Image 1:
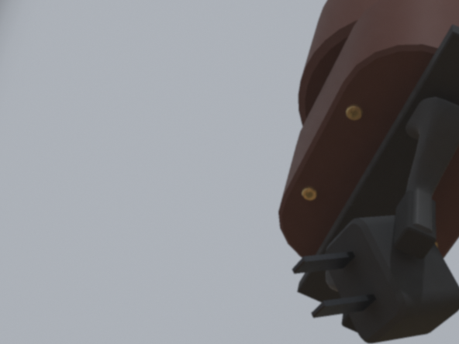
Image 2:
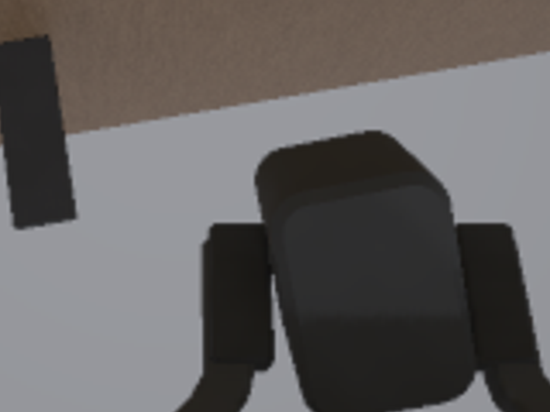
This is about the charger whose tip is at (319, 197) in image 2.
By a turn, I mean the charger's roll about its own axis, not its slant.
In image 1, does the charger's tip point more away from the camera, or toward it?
Toward
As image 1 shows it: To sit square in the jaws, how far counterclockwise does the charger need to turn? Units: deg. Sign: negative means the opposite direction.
11
